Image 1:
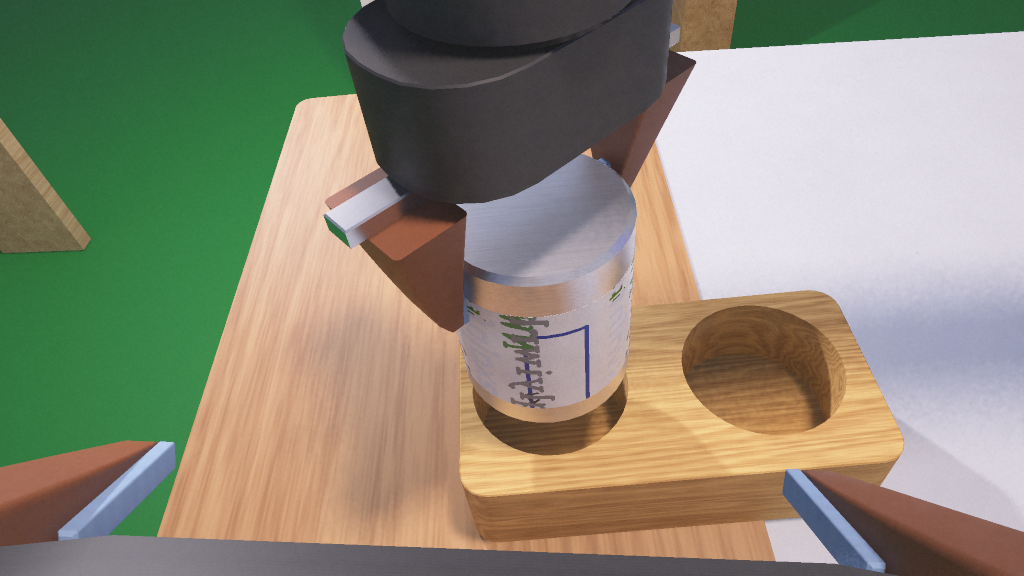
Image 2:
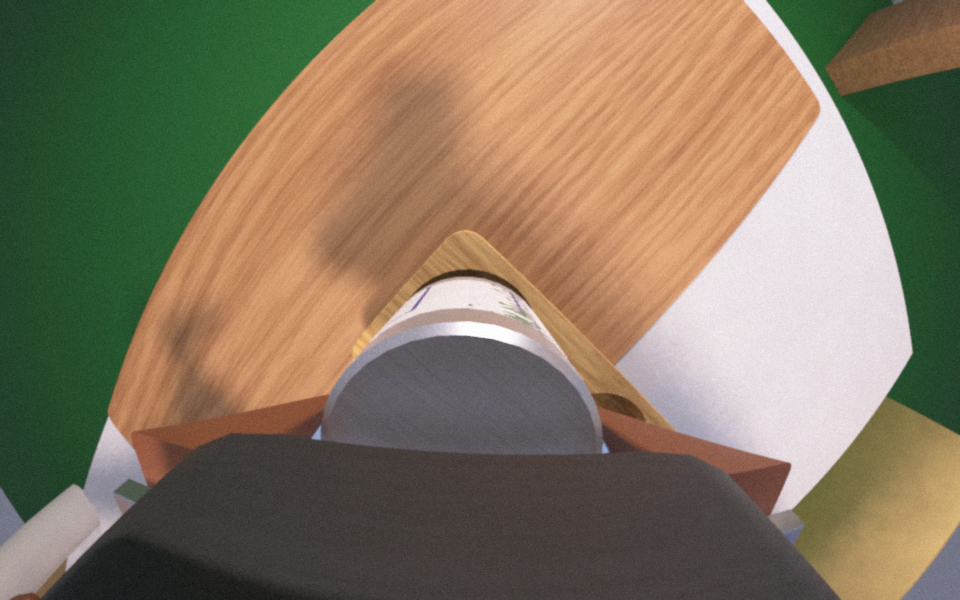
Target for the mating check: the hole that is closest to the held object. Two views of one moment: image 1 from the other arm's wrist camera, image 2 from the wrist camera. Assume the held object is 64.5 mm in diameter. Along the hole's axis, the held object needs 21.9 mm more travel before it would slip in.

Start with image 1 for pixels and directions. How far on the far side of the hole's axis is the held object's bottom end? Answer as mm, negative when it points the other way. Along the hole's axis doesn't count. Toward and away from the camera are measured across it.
-0.2
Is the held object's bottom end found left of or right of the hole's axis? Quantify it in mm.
left, 0.2 mm
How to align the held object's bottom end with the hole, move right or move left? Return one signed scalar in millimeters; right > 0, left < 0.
0.2
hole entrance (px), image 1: (549, 384)
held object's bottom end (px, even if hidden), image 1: (546, 354)
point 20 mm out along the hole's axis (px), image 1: (547, 356)
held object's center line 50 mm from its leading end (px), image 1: (538, 268)
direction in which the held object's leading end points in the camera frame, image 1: [0.09, 0.67, 0.73]
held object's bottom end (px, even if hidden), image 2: (466, 355)
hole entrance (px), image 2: (467, 340)
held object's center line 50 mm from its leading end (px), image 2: (463, 410)
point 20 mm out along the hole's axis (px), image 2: (466, 354)
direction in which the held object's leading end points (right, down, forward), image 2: [-0.02, -0.20, 0.98]
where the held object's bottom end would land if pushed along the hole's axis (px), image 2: (466, 340)
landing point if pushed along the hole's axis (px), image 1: (549, 385)
